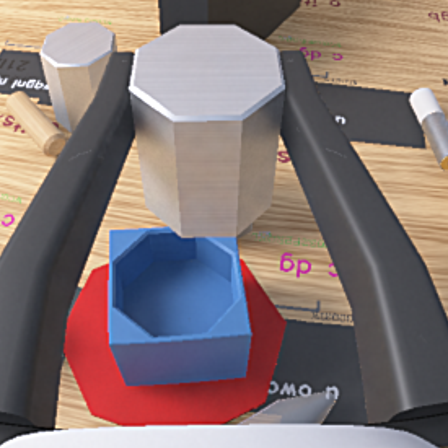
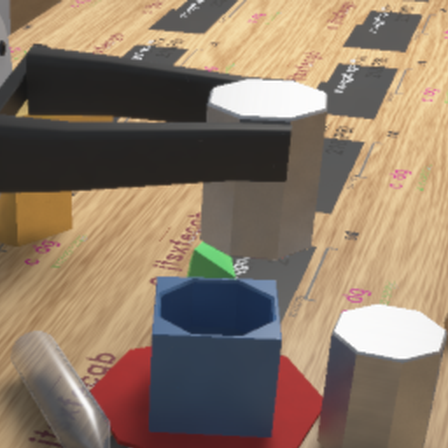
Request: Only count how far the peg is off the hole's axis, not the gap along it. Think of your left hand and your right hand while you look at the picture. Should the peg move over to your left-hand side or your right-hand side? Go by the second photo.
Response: It should move over to the left-hand side.
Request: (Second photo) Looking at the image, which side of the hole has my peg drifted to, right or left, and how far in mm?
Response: Right, 11.8 mm
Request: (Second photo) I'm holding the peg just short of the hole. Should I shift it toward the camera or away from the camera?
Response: I should shift it away from the camera.
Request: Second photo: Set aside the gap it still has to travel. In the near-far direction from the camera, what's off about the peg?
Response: It's too near the camera.
